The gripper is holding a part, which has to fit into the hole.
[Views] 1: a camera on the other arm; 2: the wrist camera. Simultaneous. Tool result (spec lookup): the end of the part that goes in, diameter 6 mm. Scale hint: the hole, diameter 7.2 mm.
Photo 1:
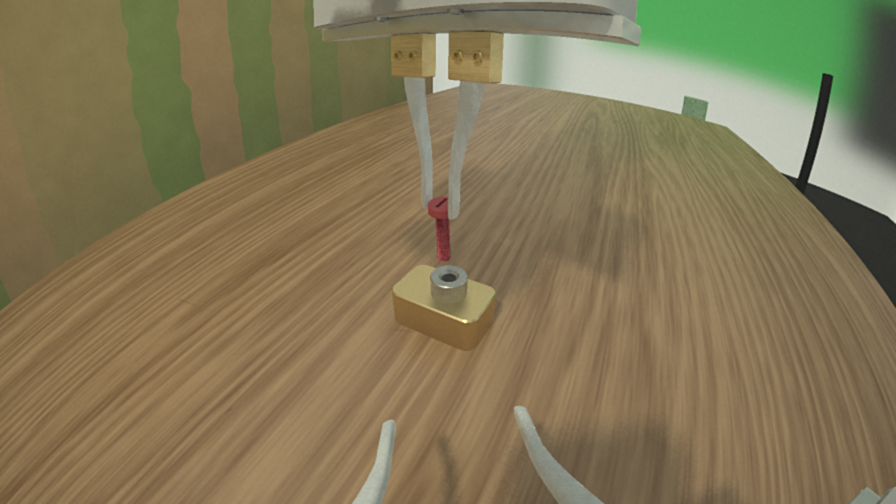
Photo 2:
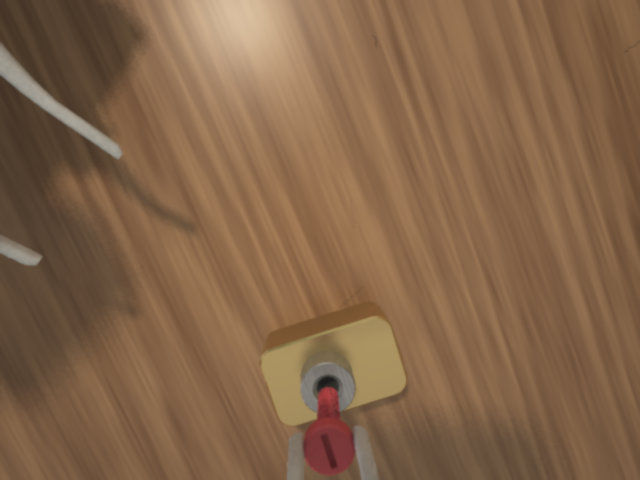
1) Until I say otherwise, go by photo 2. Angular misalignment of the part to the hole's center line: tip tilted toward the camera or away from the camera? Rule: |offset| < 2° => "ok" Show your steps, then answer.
If it were straight, the part would be seen about 28° from end-on
It's seen about 23° from end-on
Its tail end leans 28 - 23 = 5° toward the camera, so its tip points away from the camera
Final answer: away
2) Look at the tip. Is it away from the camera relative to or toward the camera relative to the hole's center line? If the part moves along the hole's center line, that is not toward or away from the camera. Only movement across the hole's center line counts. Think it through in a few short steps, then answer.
Photo 2: tip at (328, 396), hole at (328, 389)
Photo 1: tip at (444, 258), hole at (448, 275)
Let g be the gap along the axis, d the offset away from photo 2's camera, and s the offset to the right in photo 2
s ≈ -0.2 mm
In photo 2 it looks 2.0 mm out along the axis: 0.45 g + 0.89 d = 2.0
In photo 1 it looks 7.7 mm out along the axis: 0.81 g + 0.44 d + 0.39 s = 7.7
Solving: g = 11.6 mm, d = -3.6 mm
Final answer: toward
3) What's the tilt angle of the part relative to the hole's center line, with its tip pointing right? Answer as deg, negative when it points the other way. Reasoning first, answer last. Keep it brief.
Tip at (328, 396)
20 mm back along its center line: (328, 432)
If it were straight, that would be at (332, 438)
The difference has a component of 2.8 px left
At about 4.22 px/mm, that's 2.8 / 4.22 = 0.7 mm
Its tail end leans asin(0.7 / 20) = 2° that way, so its tip points right
Final answer: 2
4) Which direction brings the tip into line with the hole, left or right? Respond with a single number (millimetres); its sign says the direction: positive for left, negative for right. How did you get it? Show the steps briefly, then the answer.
Tip at (328, 396), hole at (328, 389)
Gap along the axis ≈ 11.6 mm
Pushed straight in, it lands at (326, 378)
Its miss has a component of 0.7 px left
Scale that way ≈ 3.18 px/mm
Offset = 0.7 / 3.18 = 0.2 mm
Final answer: -0.2
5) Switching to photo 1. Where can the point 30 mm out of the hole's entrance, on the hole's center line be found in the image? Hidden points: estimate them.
(449, 218)
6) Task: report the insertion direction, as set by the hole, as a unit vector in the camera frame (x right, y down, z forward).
[0.00, 0.84, 0.54]
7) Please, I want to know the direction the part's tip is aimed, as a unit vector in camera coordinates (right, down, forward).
[0.03, 0.79, 0.61]
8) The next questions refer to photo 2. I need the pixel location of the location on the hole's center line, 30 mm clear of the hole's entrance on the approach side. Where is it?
(334, 448)
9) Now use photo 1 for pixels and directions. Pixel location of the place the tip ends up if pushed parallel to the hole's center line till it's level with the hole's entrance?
(444, 279)
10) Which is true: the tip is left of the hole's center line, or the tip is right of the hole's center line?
left
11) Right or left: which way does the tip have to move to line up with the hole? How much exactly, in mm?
right, 2.3 mm
